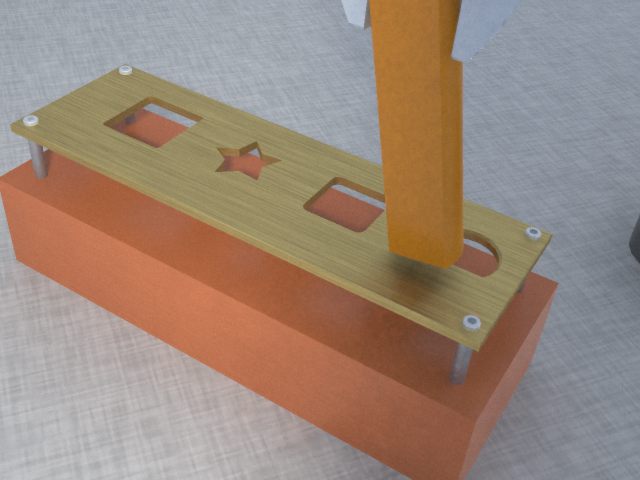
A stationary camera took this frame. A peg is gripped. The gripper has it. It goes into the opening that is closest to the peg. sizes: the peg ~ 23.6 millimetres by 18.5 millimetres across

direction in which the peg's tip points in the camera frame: [0.11, 0.76, 0.64]
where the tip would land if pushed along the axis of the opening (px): (423, 262)
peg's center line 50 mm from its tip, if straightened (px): (452, 114)
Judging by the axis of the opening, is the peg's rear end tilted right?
no
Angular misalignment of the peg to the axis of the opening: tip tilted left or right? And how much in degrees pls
right, 9.9°
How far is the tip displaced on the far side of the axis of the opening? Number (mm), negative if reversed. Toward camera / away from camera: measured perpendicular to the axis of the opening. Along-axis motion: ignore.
-9.2
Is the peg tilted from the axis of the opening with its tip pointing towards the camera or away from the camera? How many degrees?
away, 3.0°
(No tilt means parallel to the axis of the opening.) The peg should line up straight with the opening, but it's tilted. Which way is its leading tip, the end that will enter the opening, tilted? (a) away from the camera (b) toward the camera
a
